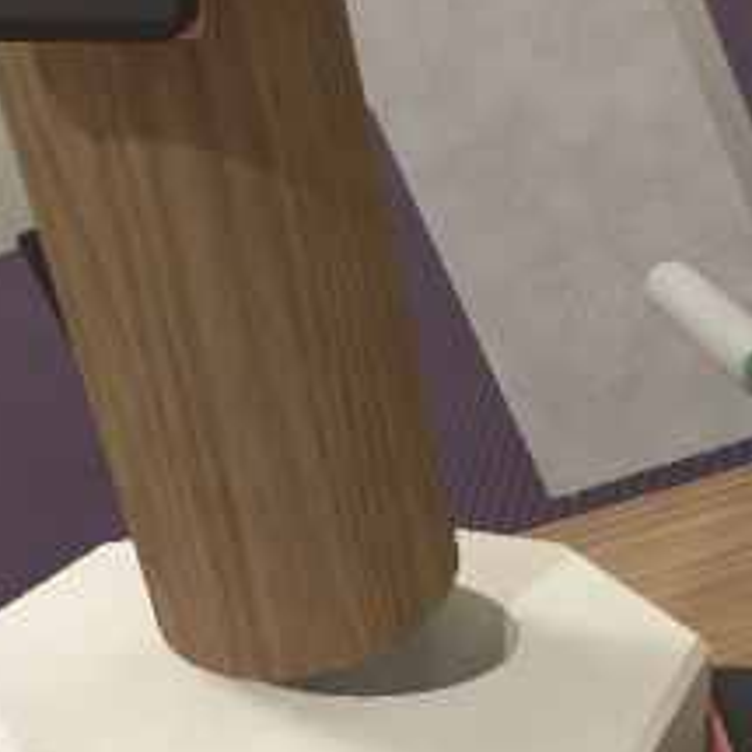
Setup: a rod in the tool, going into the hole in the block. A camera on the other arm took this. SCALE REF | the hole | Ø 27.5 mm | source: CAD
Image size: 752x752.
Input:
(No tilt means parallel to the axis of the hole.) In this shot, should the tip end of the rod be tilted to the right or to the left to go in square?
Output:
It should be tilted to the left.
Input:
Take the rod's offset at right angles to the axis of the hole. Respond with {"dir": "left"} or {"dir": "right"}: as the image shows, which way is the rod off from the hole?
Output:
{"dir": "left"}
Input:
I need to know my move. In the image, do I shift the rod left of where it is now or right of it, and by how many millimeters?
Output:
Right of it, 5.0 mm
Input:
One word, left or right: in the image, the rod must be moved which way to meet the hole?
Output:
right
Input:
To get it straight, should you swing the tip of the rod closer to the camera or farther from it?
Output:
closer
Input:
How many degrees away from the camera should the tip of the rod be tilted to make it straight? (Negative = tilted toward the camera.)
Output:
-13.5°
